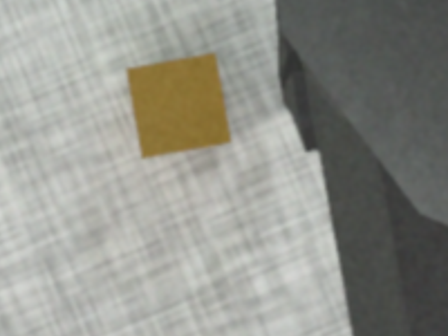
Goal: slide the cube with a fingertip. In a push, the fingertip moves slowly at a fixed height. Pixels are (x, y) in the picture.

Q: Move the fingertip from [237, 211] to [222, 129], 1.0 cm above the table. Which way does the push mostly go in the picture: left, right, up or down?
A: up

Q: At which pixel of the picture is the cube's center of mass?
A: [177, 108]

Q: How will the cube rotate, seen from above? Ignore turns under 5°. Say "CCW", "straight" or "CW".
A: CCW
